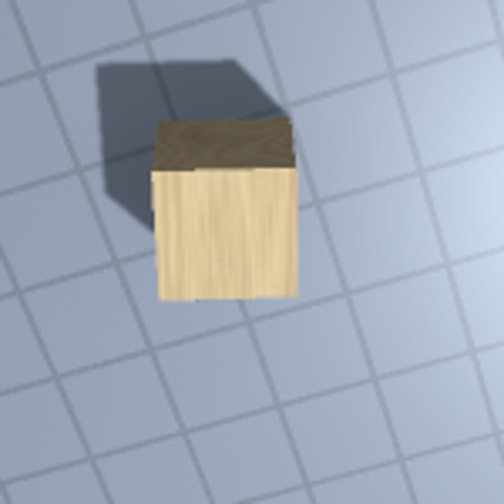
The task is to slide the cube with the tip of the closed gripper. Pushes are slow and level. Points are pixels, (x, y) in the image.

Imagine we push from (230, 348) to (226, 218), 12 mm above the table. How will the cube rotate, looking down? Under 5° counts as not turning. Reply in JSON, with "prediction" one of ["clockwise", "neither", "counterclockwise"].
{"prediction": "neither"}
